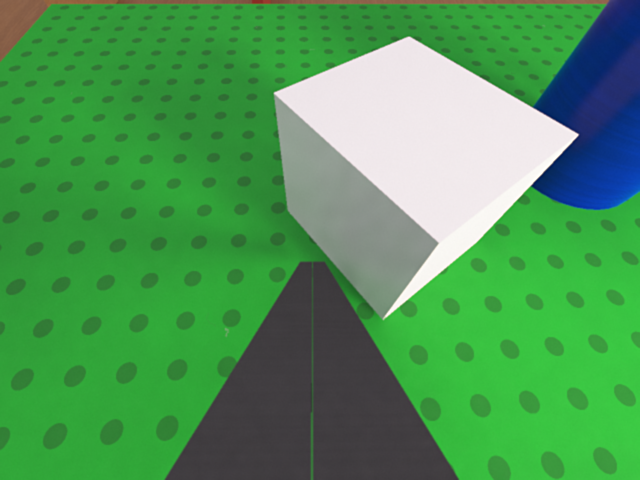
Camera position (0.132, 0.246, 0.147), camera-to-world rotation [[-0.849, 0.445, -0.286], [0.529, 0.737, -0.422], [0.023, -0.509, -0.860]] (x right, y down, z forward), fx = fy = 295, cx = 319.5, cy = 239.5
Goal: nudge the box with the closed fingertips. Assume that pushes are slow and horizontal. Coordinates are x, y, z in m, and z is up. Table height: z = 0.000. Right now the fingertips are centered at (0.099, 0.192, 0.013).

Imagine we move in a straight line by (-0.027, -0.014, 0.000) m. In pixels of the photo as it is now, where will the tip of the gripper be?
(340, 222)

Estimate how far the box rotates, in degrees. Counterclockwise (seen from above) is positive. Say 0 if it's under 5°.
-10

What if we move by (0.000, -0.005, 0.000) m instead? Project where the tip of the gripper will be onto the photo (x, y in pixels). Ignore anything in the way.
(306, 258)

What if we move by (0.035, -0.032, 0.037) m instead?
(196, 206)
